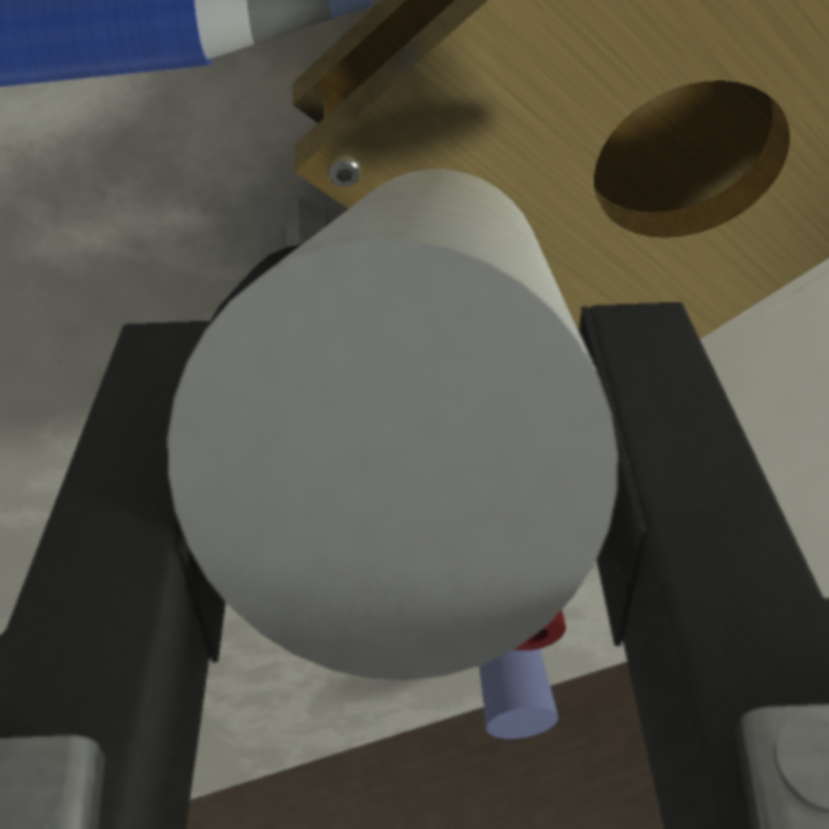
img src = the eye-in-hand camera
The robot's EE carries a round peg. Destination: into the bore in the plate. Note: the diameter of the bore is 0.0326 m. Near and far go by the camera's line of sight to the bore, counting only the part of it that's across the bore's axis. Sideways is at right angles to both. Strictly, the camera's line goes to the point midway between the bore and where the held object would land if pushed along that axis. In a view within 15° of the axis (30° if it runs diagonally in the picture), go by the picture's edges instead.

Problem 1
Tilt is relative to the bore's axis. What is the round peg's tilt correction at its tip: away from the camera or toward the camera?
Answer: The tip needs 36° toward the camera.

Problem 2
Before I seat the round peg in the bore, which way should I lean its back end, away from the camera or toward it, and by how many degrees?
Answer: Away from the camera, by 36 degrees.

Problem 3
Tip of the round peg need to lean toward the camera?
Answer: Yes

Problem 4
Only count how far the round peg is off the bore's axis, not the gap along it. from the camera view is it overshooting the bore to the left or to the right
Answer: to the left
